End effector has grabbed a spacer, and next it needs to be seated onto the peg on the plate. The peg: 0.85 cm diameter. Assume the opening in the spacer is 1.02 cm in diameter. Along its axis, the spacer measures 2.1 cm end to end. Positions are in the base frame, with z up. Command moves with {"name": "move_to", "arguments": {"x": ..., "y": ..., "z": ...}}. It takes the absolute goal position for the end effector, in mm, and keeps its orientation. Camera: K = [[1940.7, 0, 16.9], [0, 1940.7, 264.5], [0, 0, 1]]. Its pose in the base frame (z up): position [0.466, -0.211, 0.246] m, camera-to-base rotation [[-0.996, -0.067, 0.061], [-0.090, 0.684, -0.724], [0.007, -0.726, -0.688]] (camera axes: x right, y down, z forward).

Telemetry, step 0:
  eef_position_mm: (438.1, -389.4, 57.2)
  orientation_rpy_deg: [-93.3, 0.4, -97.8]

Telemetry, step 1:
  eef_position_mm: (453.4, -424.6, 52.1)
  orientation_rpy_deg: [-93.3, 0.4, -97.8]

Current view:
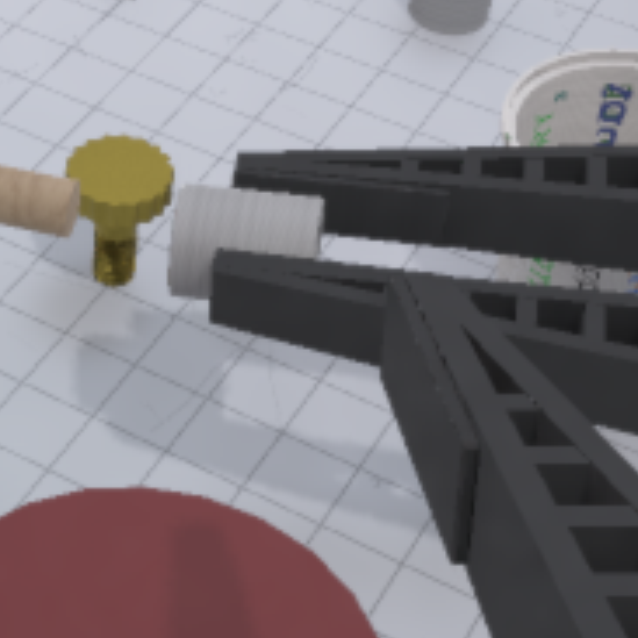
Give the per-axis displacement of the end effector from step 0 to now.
(15.3, -35.2, -5.1)
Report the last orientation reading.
[-93.3, 0.4, -97.8]
